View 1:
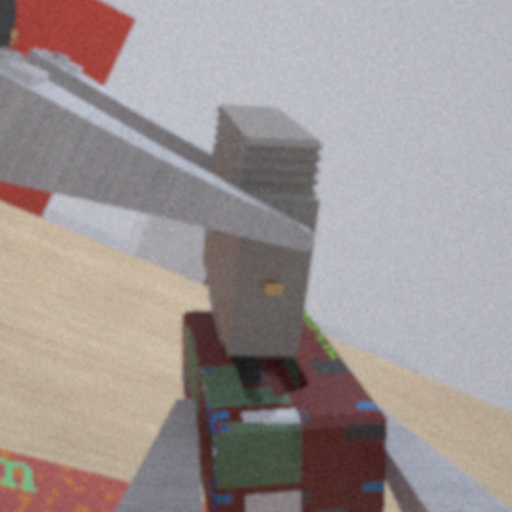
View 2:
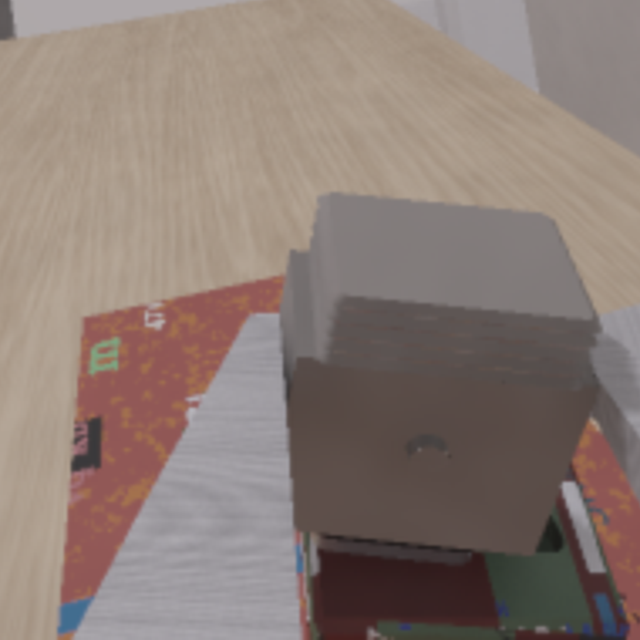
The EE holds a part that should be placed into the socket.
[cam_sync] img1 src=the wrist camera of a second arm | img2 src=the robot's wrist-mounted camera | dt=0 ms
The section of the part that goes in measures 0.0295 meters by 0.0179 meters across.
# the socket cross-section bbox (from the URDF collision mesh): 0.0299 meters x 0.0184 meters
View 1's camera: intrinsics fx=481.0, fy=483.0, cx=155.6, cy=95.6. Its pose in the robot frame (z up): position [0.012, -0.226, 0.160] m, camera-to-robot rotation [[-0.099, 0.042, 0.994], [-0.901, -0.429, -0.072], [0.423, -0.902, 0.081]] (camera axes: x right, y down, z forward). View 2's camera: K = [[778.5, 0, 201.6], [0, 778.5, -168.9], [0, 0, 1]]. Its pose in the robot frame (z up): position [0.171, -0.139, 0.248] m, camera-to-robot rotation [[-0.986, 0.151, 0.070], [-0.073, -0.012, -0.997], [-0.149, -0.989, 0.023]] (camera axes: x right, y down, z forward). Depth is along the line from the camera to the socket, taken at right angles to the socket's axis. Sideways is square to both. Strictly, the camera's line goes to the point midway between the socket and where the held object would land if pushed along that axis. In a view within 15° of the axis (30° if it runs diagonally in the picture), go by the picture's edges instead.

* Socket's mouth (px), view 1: (266, 364)
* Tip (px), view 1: (240, 321)
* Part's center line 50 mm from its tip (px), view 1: (257, 173)
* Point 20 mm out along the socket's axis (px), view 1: (267, 296)
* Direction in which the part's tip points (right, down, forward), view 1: [-0.07, 0.98, 0.20]
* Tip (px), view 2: (382, 503)
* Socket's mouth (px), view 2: (472, 493)
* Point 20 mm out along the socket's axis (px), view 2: (482, 435)
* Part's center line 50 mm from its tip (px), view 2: (432, 322)
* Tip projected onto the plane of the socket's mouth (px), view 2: (382, 511)
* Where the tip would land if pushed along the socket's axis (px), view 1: (240, 330)
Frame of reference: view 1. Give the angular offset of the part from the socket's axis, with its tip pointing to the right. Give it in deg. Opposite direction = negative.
-6
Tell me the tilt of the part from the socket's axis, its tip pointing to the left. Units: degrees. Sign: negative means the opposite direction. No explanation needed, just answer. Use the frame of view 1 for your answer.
6
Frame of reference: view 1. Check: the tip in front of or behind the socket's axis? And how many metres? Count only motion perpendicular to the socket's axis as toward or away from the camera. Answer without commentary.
Behind, 0.0166 m
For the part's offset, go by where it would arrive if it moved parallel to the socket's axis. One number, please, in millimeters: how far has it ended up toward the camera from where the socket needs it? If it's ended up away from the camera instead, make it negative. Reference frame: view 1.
-16.6 mm
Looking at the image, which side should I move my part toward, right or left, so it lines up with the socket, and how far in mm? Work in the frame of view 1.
Right, 7.8 mm
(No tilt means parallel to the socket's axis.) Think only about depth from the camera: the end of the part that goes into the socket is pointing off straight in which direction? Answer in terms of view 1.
Away from the camera
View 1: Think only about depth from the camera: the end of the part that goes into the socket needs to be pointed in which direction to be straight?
Toward the camera
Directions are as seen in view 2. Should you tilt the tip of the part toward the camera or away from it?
away
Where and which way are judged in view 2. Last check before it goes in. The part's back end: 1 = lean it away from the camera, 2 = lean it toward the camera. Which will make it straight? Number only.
2
